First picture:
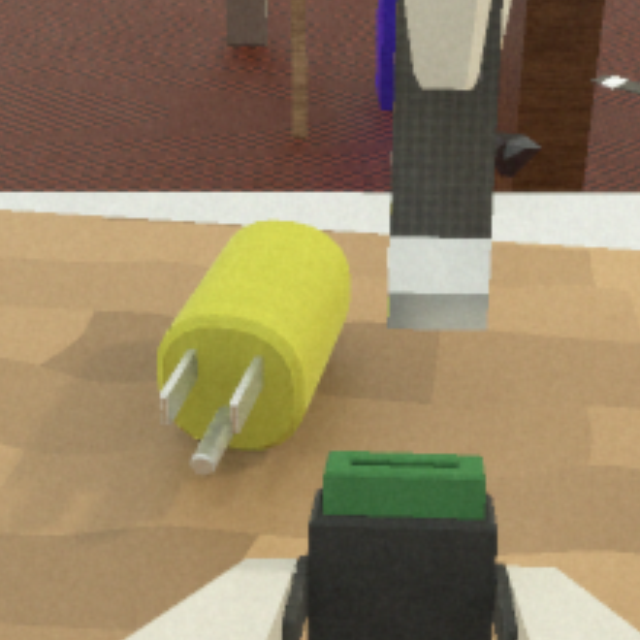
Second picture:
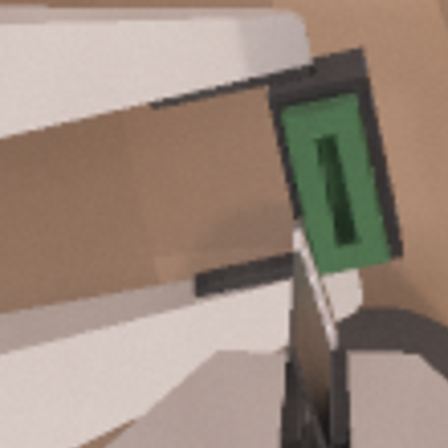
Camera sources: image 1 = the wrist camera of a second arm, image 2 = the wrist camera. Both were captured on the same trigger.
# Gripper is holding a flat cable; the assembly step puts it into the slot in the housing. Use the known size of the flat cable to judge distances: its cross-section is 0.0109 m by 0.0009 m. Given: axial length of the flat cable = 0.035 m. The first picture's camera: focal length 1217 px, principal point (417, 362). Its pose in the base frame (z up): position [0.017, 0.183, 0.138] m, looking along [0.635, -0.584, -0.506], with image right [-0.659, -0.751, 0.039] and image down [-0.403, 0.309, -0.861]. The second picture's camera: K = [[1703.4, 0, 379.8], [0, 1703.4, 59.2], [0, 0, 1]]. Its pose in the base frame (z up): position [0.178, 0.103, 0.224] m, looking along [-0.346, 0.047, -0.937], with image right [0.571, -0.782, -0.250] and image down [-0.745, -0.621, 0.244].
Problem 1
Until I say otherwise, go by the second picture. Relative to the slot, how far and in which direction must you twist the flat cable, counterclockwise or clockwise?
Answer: Twist it 5.2° clockwise.
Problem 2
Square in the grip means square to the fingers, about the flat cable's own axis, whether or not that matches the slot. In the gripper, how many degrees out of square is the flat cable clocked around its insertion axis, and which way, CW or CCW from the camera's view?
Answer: 18.1° CCW
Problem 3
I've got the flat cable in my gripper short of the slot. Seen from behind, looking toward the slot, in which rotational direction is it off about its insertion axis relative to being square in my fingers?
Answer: Counter-clockwise
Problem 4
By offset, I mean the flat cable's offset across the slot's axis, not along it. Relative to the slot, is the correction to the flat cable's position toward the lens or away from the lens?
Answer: Toward the lens
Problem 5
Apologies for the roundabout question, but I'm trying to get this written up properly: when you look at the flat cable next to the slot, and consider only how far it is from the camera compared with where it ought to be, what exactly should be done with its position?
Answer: Move it closer to the camera
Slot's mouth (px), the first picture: (405, 462)
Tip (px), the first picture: (436, 328)
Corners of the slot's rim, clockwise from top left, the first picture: (352, 458), (458, 461), (458, 467), (351, 464)
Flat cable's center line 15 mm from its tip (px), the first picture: (442, 190)
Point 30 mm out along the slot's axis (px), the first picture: (414, 199)
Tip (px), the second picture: (315, 269)
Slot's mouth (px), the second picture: (336, 191)
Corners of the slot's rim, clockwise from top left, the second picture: (315, 139), (334, 135), (358, 242), (338, 246)
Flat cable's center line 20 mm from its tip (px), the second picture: (313, 341)
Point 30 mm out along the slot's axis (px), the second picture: (338, 279)
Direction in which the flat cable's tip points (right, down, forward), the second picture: [-0.03, -0.19, 0.98]
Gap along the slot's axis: 16.4 mm
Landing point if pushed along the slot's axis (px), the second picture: (316, 222)
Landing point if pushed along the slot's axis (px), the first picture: (431, 471)
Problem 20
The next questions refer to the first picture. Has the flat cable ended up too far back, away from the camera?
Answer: No
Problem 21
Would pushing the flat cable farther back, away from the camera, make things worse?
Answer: No
